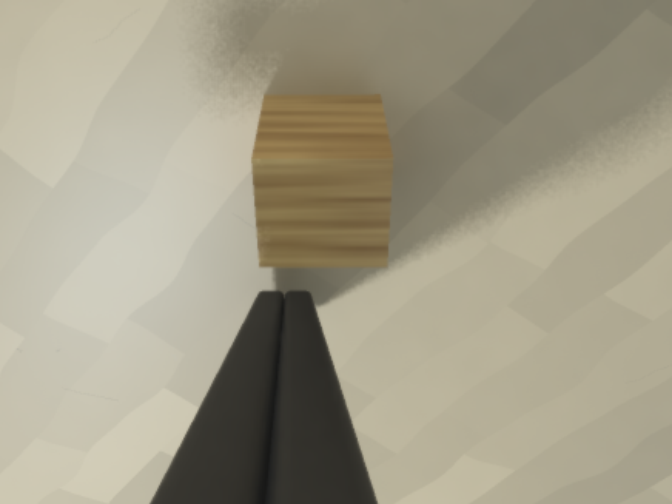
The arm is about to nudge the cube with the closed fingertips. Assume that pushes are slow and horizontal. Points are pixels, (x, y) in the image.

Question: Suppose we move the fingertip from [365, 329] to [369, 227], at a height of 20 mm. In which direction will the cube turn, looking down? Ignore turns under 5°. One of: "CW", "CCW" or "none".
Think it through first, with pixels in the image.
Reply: In the image, it goes mostly up.
The center of mass is at [322, 176]. Projected to the push's height, it's at [322, 198].
The push's line passes right of the center of mass.
Pushing up, right of the center of mass, turns it counterclockwise.
Answer: CCW
